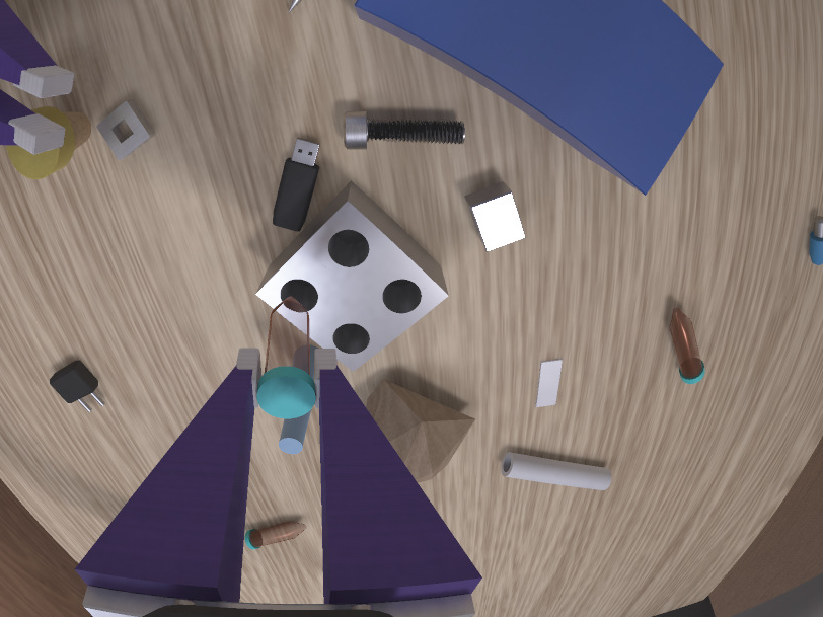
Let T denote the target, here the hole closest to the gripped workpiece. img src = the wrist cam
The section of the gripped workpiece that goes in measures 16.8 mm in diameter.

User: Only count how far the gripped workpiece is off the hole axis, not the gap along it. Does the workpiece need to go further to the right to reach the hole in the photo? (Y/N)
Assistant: Y
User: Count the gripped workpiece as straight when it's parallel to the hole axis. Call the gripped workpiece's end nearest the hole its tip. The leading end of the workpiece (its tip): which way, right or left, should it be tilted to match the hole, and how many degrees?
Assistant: Right, 8°
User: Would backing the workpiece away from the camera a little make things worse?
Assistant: No
